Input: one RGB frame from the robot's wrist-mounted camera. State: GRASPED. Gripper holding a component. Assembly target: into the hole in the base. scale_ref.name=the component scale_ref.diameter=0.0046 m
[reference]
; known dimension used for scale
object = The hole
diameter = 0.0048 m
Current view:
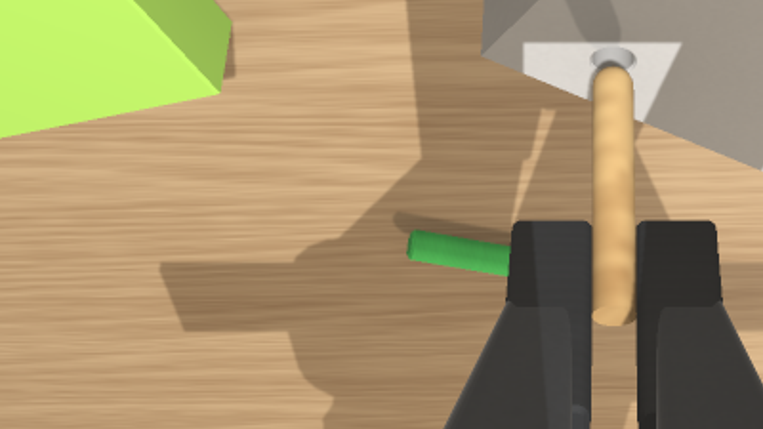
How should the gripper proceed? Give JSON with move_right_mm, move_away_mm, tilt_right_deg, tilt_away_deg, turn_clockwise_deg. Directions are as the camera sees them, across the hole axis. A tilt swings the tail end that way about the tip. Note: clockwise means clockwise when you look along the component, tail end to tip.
{"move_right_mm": 0.0, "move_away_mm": 0.0, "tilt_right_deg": 0, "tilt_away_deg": 0, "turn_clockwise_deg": 0}
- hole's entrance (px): [613, 61]
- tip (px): [613, 70]
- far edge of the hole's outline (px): [613, 74]
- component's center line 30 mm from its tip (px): [614, 306]
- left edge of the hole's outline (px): [591, 61]
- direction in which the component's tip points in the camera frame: [-0.01, -0.87, 0.49]
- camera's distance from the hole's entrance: 17.0 cm
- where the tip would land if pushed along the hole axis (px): [613, 61]
